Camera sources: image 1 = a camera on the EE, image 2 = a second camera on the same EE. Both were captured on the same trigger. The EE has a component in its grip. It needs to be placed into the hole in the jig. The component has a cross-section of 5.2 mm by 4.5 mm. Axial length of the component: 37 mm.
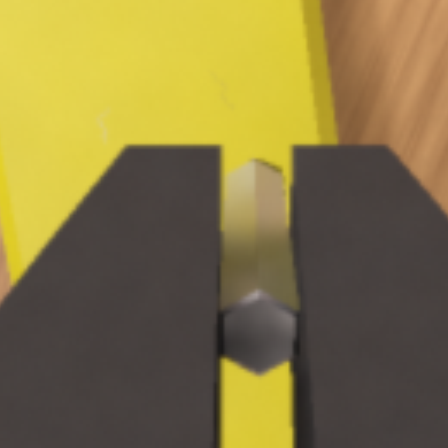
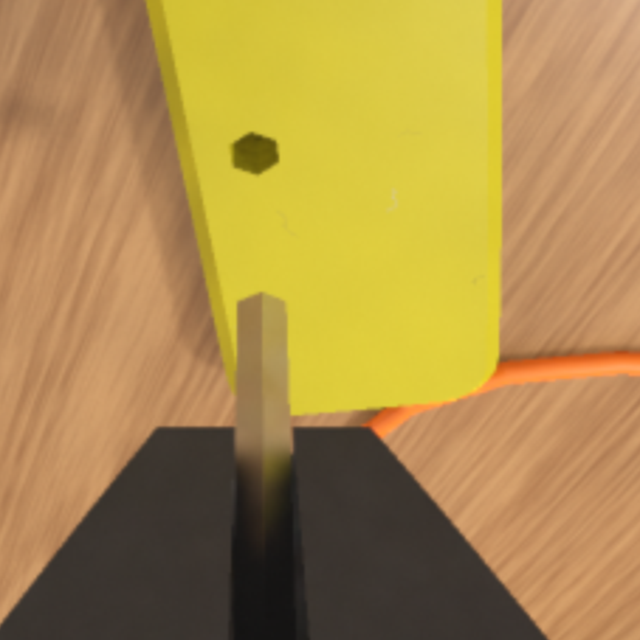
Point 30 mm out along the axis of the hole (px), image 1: (263, 293)
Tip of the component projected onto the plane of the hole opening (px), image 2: (260, 190)
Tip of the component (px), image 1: (254, 190)
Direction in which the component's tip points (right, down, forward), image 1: [0.00, -0.16, 0.99]
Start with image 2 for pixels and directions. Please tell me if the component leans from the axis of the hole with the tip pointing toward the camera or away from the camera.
Toward
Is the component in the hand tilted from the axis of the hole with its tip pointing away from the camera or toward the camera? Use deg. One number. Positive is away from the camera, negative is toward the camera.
-3
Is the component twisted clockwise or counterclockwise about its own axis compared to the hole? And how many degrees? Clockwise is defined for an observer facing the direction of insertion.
Clockwise, 8 degrees
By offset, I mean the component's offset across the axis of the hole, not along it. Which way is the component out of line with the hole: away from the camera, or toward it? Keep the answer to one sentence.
It is out of line away from the camera.
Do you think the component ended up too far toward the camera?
No
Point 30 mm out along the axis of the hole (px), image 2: (255, 364)
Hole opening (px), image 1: (258, 185)
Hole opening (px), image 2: (254, 153)
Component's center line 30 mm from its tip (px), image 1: (257, 300)
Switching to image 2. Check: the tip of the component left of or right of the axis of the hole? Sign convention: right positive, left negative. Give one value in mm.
0.6
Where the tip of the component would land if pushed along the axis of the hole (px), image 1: (252, 137)
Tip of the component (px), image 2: (261, 309)
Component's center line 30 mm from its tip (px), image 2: (264, 591)
